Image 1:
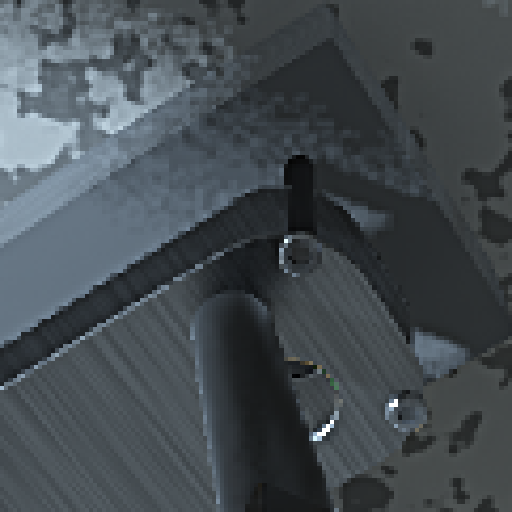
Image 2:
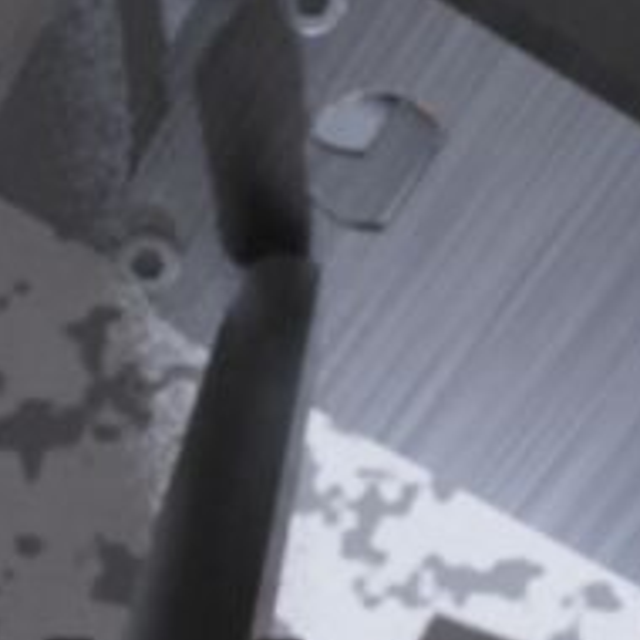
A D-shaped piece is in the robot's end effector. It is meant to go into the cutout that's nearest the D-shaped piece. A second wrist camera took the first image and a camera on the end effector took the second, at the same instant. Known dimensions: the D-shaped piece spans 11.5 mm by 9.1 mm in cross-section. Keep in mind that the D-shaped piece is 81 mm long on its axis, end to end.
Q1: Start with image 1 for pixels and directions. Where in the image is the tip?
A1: [232, 330]

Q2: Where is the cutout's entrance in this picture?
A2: [291, 402]

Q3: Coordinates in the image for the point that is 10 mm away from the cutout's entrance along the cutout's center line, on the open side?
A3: [291, 434]

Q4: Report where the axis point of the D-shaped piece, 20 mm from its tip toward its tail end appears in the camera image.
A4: [244, 382]

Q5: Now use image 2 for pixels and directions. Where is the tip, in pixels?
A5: [286, 313]

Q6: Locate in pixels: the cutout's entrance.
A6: [376, 162]

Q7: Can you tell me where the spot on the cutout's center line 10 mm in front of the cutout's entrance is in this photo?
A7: [386, 199]

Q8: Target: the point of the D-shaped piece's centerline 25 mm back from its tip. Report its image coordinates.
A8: [264, 408]

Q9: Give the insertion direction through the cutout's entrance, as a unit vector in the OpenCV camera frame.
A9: [0.01, -0.49, 0.87]

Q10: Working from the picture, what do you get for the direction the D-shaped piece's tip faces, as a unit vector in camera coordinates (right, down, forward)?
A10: [0.13, -0.42, 0.90]

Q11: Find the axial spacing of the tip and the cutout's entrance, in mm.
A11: 4.6

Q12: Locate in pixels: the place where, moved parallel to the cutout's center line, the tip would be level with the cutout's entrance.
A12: [284, 294]

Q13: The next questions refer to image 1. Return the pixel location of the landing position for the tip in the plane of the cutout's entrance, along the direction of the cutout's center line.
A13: [233, 318]

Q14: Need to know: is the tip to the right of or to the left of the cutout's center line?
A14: left

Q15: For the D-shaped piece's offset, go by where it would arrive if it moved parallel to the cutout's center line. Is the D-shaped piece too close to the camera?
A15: Yes.

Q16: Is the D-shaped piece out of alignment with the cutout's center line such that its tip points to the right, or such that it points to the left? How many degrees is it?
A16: 7° left

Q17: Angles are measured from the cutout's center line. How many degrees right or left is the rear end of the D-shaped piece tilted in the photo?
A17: 7° right.

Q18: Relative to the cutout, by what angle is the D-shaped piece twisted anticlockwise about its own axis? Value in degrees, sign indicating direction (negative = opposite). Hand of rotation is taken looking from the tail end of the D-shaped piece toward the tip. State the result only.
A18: 31

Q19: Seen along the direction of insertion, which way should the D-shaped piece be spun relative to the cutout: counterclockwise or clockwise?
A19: It should be spun clockwise.

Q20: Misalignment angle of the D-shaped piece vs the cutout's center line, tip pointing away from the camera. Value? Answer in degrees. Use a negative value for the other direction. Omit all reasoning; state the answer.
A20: 5

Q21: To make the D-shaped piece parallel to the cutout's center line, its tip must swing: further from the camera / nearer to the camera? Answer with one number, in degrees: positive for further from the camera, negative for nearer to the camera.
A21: -5

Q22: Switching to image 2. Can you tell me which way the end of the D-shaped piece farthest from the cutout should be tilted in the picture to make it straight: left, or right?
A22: Right

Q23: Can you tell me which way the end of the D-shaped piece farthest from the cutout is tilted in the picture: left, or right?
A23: Left
